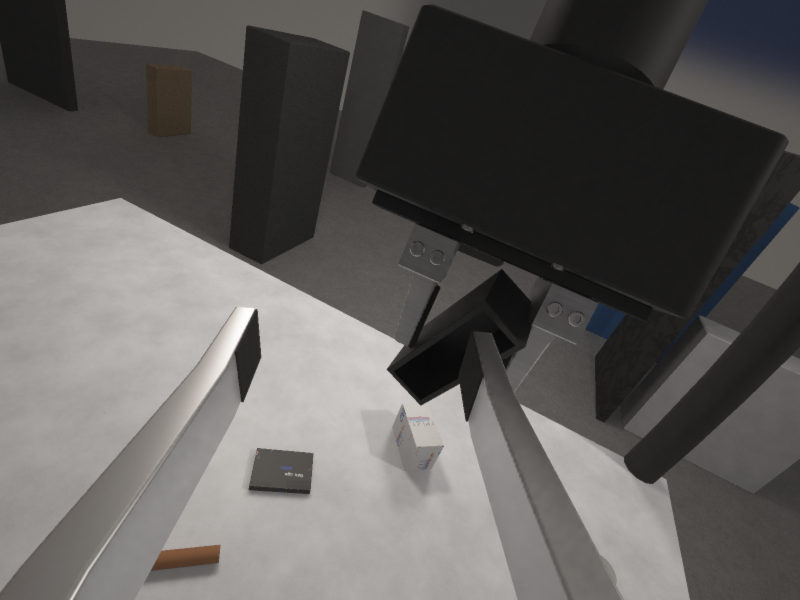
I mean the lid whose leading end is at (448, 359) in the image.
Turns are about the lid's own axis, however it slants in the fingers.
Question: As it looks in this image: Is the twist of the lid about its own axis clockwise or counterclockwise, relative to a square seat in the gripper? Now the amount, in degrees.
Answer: Clockwise, 24 degrees
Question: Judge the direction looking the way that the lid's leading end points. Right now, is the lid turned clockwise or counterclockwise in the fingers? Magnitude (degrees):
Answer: Counterclockwise, 24 degrees
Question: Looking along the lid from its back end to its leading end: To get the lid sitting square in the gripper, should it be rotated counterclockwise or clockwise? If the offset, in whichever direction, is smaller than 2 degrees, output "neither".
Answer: Clockwise
